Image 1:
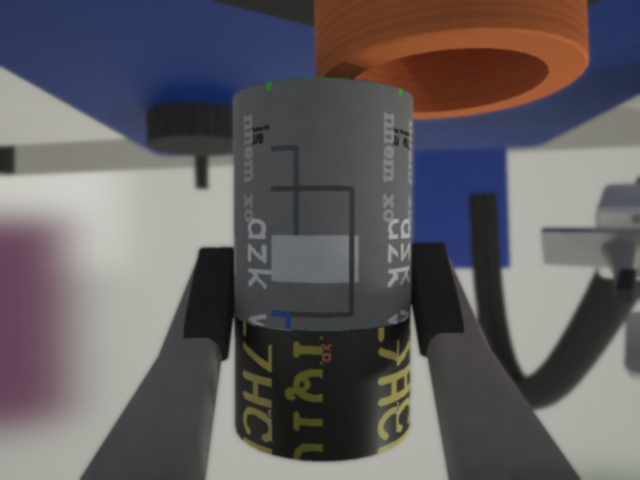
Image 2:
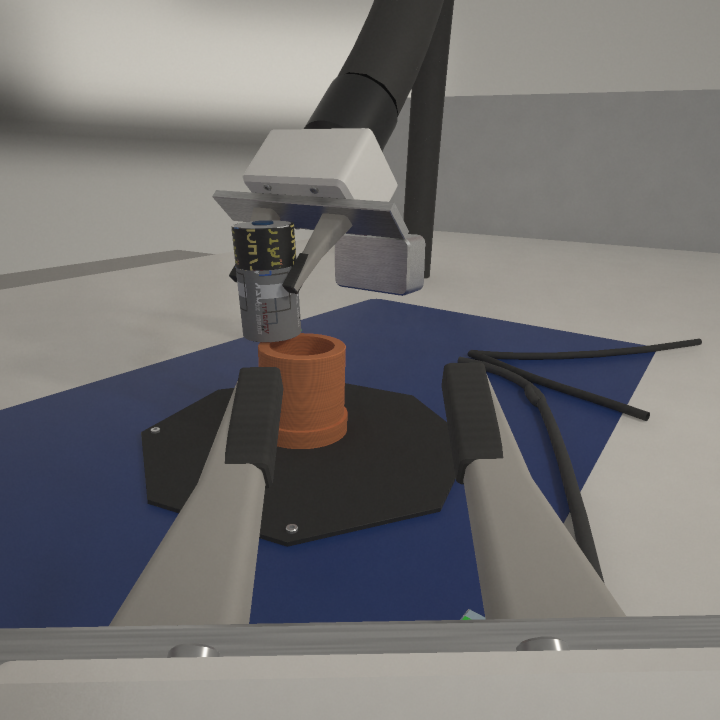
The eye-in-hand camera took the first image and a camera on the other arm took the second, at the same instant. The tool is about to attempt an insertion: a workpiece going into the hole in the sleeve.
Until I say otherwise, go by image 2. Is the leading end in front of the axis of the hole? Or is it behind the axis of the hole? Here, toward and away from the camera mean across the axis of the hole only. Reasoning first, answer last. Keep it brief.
Image 2: leading end at [272, 333], hole at [302, 345]
Image 1: leading end at [322, 100], hole at [444, 86]
Let g be the gap along the axis, d the offset away from image 2's camera, and s the offset to the right in image 2
s ≈ -16.5 mm
In image 2 it looks 6.8 mm out along the axis: 0.95 g + 0.3 d + 0.01 s = 6.8
In image 1 it looks 0.4 mm out along the axis: 0.95 g - 0.26 d - 0.14 s = 0.4
Solving: g = 2.3 mm, d = 15.8 mm
Answer: Behind

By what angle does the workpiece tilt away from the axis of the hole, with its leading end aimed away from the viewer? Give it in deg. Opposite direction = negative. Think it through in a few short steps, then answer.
If it were straight, the workpiece would be seen about 74° from end-on
It's seen about 72° from end-on
Its rear end leans 74 - 72 = 2° toward the viewer, so its leading end points away from the viewer
Answer: 2

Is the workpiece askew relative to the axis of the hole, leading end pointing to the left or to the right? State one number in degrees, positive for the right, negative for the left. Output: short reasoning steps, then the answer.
Leading end at [272, 333]
50 mm back along its center line: [264, 245]
If it were straight, that would be at [270, 244]
The difference has a component of 6.1 px to the left
At about 1.88 px/mm, that's 6.1 / 1.88 = 3.2 mm
Its rear end leans asin(3.2 / 50) = 4° that way, so its leading end points to the right
Answer: 4
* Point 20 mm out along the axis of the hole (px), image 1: [447, 192]
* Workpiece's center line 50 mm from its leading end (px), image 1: [322, 366]
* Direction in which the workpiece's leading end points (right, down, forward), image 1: [0.00, -1.00, -0.04]
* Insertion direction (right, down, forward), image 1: [-0.02, -1.00, 0.03]
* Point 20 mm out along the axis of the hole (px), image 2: [302, 309]
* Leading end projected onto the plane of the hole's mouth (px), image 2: [272, 337]
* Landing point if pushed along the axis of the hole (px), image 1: [322, 87]
